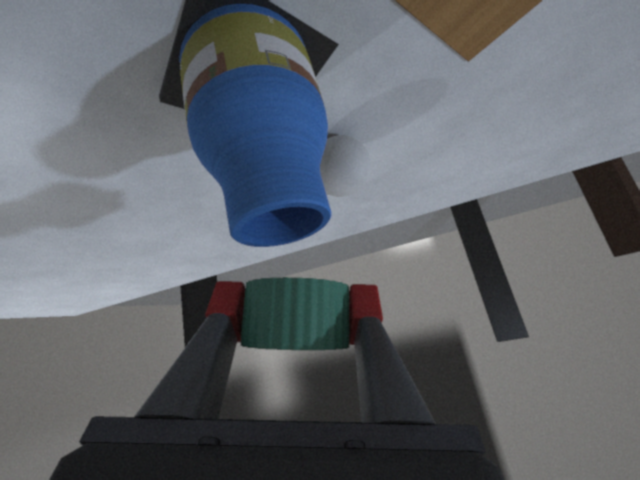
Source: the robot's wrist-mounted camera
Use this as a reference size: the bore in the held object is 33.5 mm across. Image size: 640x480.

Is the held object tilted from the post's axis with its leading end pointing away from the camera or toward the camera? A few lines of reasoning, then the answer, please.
If it were straight, the held object would be seen about 78° from end-on
It's seen about 82° from end-on
Its rear end leans 82 - 78 = 4° away from the camera, so its leading end points toward the camera
So: toward
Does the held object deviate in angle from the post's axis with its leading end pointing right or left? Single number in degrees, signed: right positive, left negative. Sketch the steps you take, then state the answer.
Leading end at [297, 285]
20 mm back along its center line: [295, 340]
If it were straight, that would be at [310, 338]
The difference has a component of 14.4 px left
At about 2.75 px/mm, that's 14.4 / 2.75 = 5.2 mm
Its rear end leans asin(5.2 / 20) = 15° that way, so its leading end points right
So: 15
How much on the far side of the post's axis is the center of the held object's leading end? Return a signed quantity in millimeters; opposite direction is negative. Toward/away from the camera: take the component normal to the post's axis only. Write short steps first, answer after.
Leading end at [297, 285], post at [282, 227]
Gap along the axis ≈ 14.4 mm
Pushed straight on, it lands at [290, 251]
Its miss has a component of 24.1 px away from the camera
Scale that way ≈ 0.98 px/mm
Offset = 24.1 / 0.98 = 24.6 mm
So: 24.6
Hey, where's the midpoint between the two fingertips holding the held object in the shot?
[297, 297]
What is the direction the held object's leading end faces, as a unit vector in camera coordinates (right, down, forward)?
[0.02, -0.96, 0.28]
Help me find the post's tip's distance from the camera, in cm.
9.3 cm
